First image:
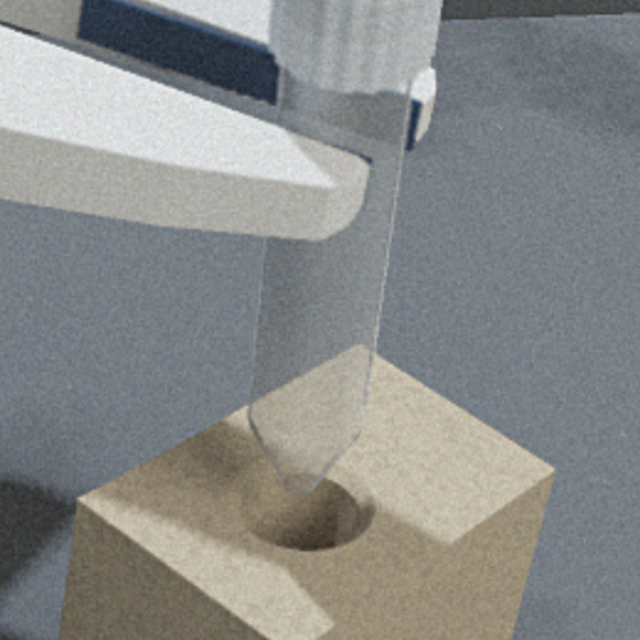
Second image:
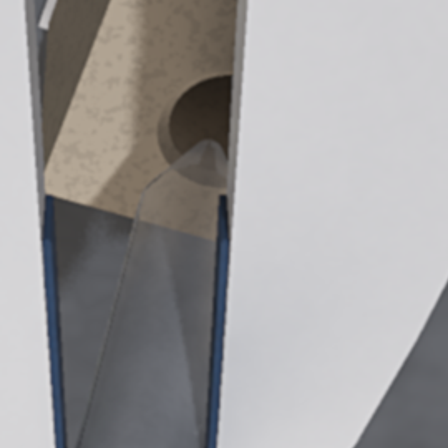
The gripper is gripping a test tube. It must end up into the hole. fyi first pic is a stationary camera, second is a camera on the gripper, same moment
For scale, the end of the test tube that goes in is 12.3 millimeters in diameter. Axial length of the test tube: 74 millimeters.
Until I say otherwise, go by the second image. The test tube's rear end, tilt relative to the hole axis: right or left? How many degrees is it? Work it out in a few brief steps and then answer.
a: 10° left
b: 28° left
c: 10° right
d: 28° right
Leading end at (208, 151)
30 mm back along its center line: (167, 336)
If it were straight, that would be at (218, 341)
The difference has a component of 50.0 px left
At about 10.1 px/mm, that's 50.0 / 10.1 = 5.0 mm
Its rear end leans asin(5.0 / 30) = 10° that way, so its leading end points right
Answer: a
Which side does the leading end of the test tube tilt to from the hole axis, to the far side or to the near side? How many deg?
1° to the far side
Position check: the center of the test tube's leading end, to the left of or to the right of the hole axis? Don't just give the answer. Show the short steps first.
Leading end at (208, 151), hole at (227, 132)
Gap along the axis ≈ 3.8 mm
Pushed straight in, it lands at (207, 130)
Its miss has a component of 19.4 px left
Scale that way ≈ 8.85 px/mm
Offset = 19.4 / 8.85 = 2.2 mm
Answer: left
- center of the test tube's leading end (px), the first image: (298, 485)
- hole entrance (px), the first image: (302, 501)
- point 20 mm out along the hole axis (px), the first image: (332, 354)
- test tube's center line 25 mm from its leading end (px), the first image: (318, 318)
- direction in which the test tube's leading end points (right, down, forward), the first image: [-0.20, 0.80, 0.56]
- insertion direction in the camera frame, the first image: [-0.24, 0.88, 0.42]
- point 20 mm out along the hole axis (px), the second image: (234, 249)
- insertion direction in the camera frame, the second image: [0.00, -0.78, 0.62]
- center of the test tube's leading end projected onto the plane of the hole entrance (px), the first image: (293, 512)
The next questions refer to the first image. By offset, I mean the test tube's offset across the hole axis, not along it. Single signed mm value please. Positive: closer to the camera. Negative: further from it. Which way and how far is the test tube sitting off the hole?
2.1
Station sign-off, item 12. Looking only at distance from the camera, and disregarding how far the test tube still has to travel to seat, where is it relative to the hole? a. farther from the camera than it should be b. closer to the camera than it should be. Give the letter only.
b
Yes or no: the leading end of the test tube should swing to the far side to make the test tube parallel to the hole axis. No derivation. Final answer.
no
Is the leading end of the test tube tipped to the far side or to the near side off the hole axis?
far side
